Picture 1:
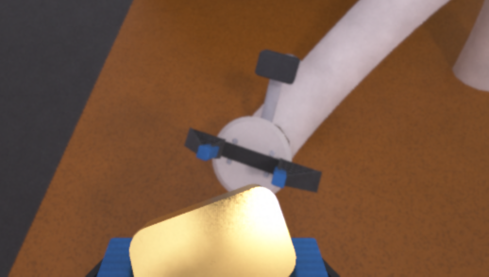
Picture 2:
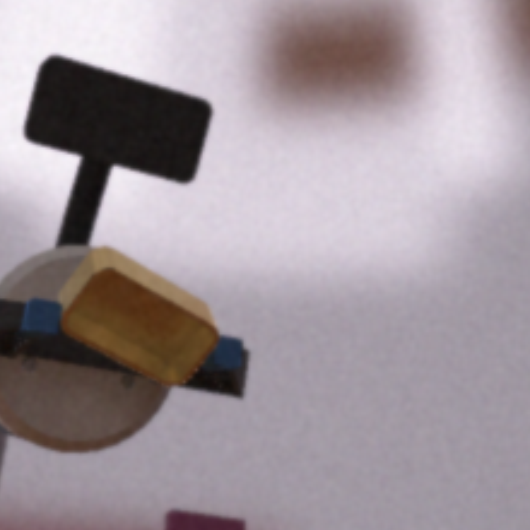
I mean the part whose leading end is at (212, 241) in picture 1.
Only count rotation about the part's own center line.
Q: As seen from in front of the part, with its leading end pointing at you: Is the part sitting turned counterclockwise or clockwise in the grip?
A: clockwise
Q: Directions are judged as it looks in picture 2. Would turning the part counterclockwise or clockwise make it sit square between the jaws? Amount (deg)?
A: counterclockwise, 18.6 degrees
